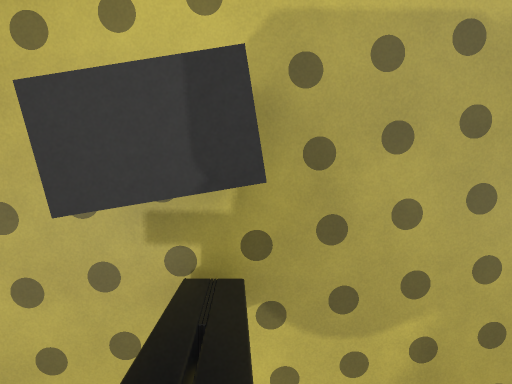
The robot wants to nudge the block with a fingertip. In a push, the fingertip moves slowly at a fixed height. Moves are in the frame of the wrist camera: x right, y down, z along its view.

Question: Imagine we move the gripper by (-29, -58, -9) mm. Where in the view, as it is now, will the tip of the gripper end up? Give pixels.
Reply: (114, 121)

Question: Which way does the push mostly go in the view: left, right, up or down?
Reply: up

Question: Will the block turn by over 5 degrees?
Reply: Yes

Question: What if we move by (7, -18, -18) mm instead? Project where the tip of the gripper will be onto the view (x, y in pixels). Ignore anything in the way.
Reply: (229, 257)
